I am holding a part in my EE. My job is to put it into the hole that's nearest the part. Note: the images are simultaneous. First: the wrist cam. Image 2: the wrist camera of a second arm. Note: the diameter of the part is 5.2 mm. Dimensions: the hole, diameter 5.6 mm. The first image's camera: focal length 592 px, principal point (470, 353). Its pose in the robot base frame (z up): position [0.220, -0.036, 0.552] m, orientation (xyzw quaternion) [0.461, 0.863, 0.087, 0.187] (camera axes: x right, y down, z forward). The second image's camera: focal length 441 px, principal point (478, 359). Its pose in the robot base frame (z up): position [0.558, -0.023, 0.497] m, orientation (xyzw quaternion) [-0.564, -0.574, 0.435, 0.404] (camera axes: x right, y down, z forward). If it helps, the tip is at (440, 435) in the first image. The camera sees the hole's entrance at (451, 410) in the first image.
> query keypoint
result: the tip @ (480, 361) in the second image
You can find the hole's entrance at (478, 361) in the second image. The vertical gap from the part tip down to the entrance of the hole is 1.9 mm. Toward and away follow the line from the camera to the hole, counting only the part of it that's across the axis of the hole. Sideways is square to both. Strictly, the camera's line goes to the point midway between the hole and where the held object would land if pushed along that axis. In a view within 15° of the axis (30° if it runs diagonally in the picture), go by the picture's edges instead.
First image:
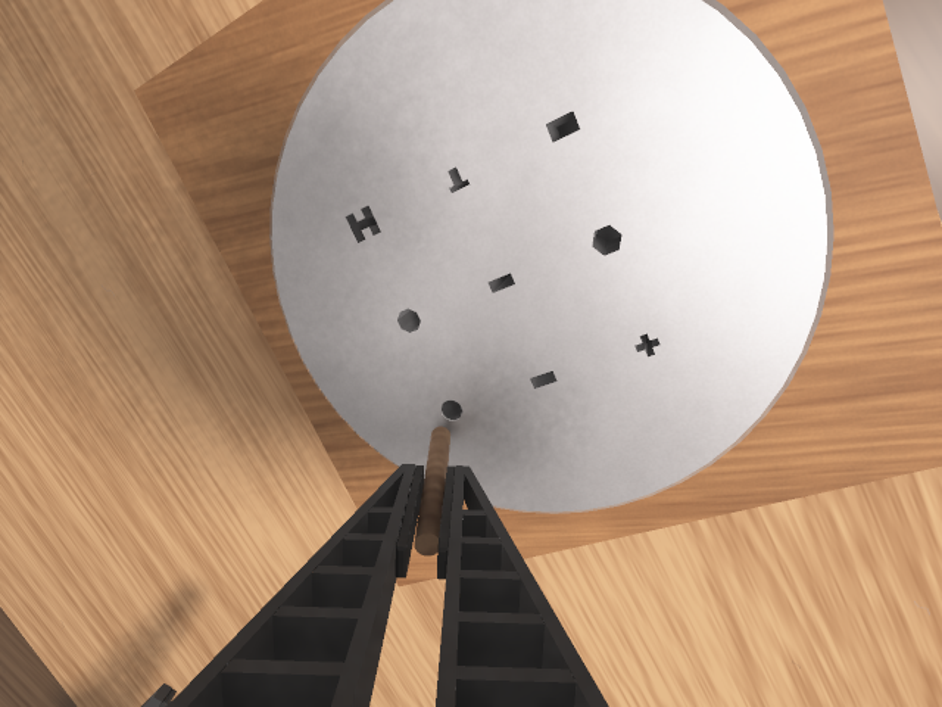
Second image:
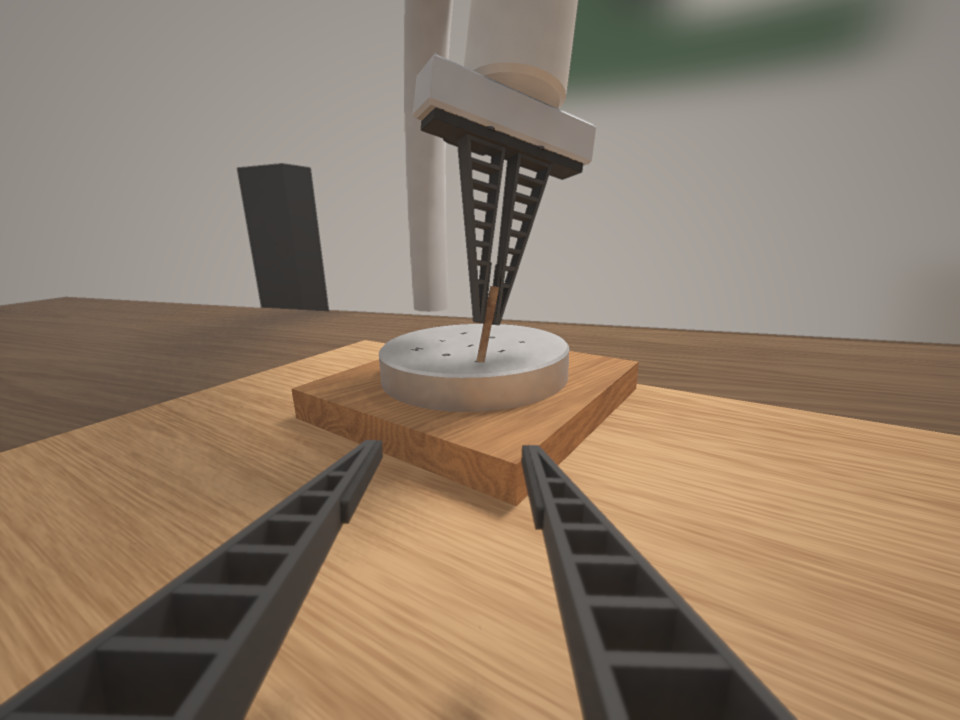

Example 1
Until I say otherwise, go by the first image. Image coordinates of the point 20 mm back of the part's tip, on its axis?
(436, 475)
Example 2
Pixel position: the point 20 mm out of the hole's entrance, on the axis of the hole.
(428, 445)
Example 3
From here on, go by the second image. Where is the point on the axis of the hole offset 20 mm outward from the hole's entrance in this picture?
(477, 329)
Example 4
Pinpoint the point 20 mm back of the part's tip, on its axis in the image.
(486, 329)
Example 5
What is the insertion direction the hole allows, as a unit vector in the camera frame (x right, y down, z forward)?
[0.03, 0.95, 0.30]
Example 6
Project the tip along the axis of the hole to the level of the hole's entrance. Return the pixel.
(480, 364)
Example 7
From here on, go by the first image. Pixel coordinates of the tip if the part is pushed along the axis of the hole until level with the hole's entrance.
(442, 432)
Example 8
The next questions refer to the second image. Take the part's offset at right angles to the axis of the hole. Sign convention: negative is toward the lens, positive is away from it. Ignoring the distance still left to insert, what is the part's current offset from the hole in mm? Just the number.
-7.0
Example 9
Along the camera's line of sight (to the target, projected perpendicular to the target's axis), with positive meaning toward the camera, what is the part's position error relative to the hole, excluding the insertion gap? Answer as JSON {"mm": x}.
{"mm": 7.0}
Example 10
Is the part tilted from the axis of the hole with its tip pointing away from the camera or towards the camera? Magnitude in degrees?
6.5° towards
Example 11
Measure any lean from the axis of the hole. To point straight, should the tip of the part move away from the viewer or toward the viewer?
away
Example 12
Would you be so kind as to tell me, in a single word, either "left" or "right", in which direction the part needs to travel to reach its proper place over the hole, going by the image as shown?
left
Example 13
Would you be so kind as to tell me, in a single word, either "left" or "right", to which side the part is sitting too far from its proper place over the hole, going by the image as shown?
right
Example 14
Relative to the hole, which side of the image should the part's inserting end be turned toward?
Right
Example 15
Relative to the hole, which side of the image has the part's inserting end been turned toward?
Left
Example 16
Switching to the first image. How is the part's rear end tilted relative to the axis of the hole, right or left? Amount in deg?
11.7° right
